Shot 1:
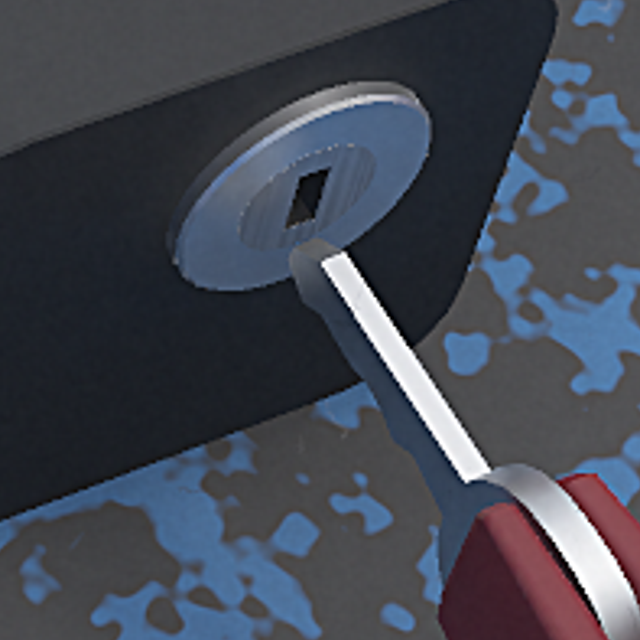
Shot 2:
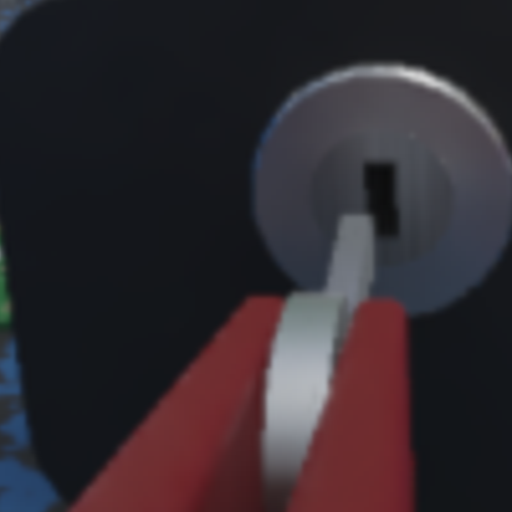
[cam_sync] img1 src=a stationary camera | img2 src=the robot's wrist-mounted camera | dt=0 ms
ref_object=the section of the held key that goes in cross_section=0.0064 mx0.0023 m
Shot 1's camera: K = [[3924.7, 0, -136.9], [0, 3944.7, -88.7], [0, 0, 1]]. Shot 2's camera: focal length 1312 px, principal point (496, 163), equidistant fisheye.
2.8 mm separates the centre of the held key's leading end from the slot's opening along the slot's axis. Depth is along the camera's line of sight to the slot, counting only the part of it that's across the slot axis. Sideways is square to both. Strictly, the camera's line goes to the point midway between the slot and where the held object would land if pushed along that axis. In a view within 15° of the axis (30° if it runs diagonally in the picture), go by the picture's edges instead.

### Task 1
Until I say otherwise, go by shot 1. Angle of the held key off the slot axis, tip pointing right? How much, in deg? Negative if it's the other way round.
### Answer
0

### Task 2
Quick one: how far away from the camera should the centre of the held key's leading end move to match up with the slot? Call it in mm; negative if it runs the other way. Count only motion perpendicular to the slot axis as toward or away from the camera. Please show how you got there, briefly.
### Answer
Shot 1: tip at (302, 248), slot at (306, 197)
Shot 2: tip at (360, 235), slot at (381, 199)
Let g be the gap along the axis, d the offset away from shot 1's camera, and s the offset to the right in shot 1
s ≈ -2.5 mm
In shot 1 it looks 3.1 mm out along the axis: 0.89 g + 0.45 d = 3.1
In shot 2 it looks -0.7 mm across the axis (right is positive): 0.74 d + 0.67 s = -0.7
Solving: g = 2.8 mm, d = 1.3 mm
Final answer: -1.3

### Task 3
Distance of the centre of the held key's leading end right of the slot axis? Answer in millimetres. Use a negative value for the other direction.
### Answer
-2.5

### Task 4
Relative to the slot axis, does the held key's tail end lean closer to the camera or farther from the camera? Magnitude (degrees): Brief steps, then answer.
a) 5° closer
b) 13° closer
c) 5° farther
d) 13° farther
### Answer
Tip at (302, 248)
20 mm back along its center line: (440, 456)
If it were straight, that would be at (435, 449)
The difference has a component of 9.3 px farther from the camera
At about 5.16 px/mm, that's 9.3 / 5.16 = 1.8 mm
Its tail end leans asin(1.8 / 20) = 5° that way, so its tip points closer to the camera
Final answer: c
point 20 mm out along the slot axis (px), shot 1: (439, 397)
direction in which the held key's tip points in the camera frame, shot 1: [-0.47, -0.75, 0.47]
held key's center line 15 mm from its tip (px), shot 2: (345, 322)
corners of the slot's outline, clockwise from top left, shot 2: (363, 160), (397, 160), (398, 237), (366, 237)
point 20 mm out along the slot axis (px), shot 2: (351, 290)
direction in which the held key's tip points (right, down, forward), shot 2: [-0.02, -0.38, 0.93]
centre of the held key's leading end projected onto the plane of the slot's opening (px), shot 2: (364, 224)
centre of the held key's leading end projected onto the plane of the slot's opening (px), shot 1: (284, 221)
